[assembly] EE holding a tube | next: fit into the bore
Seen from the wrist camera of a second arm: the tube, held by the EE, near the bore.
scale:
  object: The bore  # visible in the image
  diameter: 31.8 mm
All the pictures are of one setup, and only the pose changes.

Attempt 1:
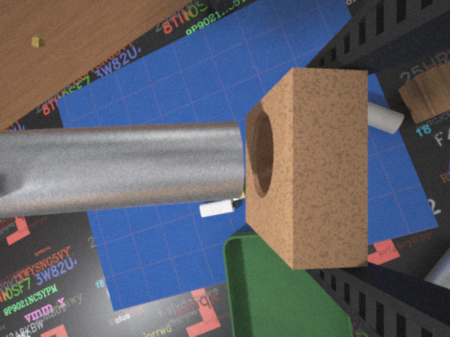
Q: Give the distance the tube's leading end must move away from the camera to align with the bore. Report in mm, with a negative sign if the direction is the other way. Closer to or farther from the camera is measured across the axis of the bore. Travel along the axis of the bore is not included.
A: 0
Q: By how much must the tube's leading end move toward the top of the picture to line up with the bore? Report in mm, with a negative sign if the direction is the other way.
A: 2
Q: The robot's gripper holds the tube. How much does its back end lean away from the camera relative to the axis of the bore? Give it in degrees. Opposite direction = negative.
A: -0.8
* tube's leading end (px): (236, 159)

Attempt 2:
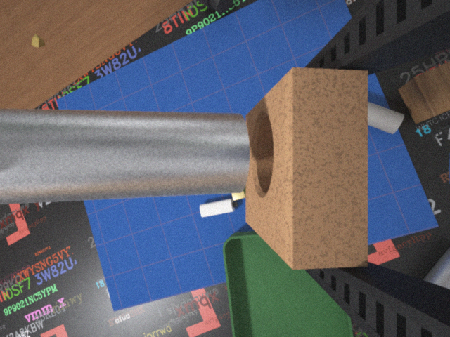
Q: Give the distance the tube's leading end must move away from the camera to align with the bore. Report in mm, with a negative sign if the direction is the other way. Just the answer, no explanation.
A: 3
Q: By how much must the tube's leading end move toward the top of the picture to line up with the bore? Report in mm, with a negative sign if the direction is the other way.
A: 0
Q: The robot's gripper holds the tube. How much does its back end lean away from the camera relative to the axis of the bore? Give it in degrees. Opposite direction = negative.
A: -5.8
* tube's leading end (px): (237, 153)

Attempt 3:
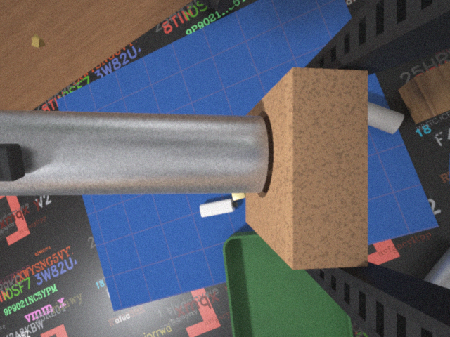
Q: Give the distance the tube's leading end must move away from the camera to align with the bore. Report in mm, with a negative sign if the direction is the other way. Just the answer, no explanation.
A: 0
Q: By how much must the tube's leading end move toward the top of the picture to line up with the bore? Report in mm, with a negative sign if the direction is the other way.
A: 0
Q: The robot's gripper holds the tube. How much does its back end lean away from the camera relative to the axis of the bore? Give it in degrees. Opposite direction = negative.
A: 0.0
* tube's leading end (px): (257, 154)

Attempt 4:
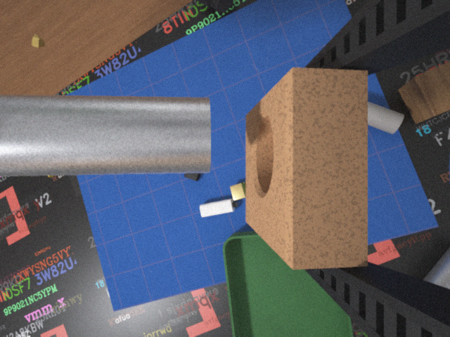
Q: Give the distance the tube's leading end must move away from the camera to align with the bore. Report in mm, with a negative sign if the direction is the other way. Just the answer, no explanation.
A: -6
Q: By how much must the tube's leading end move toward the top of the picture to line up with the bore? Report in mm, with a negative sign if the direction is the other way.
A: -8
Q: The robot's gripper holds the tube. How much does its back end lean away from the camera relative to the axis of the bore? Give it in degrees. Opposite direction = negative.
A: 0.6
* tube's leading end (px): (209, 135)

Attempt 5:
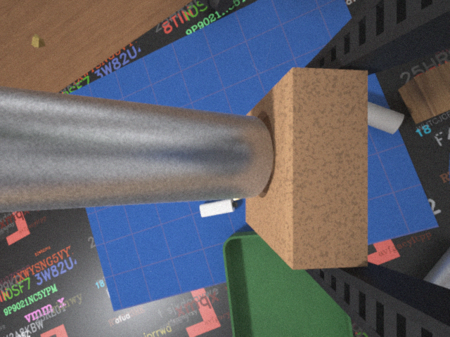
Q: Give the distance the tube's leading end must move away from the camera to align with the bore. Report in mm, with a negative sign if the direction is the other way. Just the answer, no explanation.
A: 6
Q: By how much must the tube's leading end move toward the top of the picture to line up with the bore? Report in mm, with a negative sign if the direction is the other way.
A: 1
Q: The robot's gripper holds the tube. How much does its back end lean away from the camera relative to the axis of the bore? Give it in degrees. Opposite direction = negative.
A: -21.6
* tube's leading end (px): (247, 157)

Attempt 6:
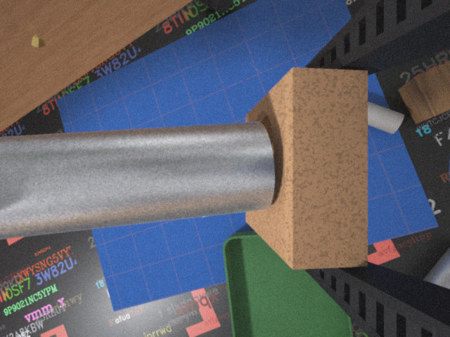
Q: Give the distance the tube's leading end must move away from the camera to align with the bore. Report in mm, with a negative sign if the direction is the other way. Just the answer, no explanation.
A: 14
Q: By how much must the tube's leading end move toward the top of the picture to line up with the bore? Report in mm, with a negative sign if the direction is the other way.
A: 4
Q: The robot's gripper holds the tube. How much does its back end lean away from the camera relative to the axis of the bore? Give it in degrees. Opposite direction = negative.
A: -2.1
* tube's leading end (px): (259, 165)

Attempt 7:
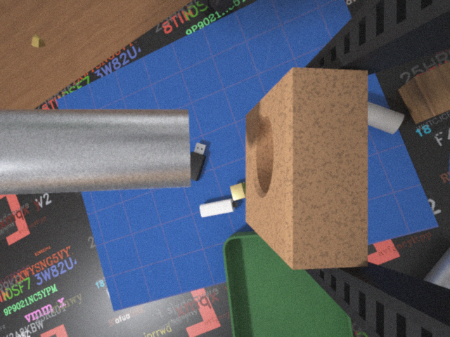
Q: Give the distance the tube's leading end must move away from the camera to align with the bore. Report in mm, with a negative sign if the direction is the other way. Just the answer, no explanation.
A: -2
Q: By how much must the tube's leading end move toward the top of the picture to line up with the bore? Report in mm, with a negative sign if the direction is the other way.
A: -2
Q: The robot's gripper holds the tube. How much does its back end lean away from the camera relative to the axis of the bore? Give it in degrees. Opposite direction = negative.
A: -1.3
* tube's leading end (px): (189, 148)

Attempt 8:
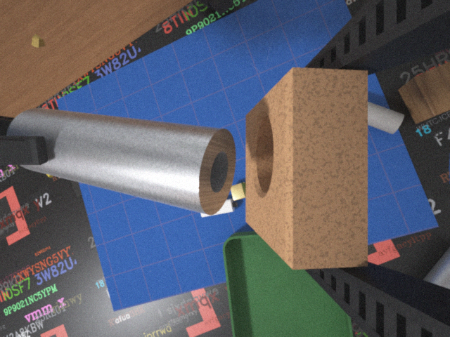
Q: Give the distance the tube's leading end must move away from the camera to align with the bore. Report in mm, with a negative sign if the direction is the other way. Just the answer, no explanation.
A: 11
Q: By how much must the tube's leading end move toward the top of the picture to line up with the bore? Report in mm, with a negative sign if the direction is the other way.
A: 7
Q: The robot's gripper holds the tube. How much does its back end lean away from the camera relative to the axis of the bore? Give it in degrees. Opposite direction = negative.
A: 29.1
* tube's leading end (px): (219, 172)
